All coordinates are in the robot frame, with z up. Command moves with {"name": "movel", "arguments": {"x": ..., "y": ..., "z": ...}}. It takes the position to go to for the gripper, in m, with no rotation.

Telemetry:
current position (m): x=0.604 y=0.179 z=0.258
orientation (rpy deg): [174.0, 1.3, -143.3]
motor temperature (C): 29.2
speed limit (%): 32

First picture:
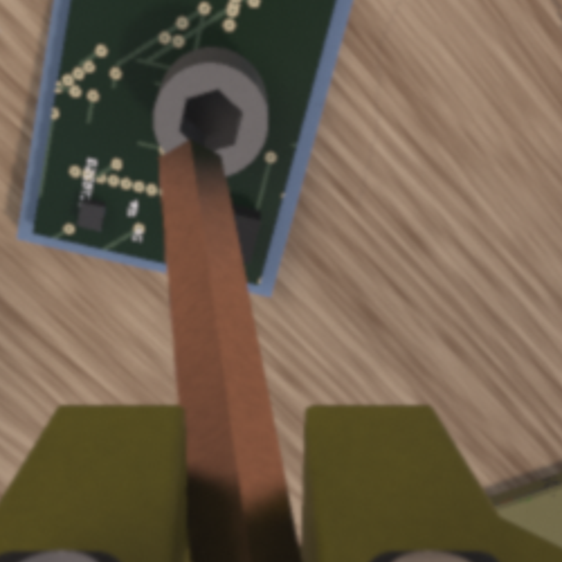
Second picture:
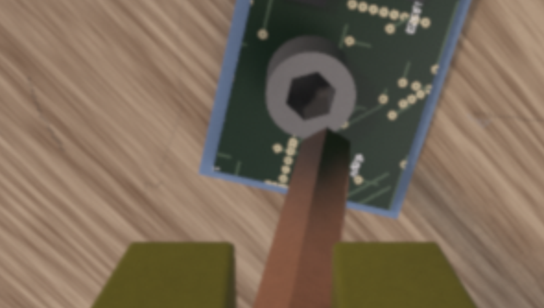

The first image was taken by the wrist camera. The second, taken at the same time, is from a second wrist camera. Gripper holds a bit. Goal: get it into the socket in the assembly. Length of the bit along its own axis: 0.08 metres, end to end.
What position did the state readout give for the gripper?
x=0.604 y=0.179 z=0.258
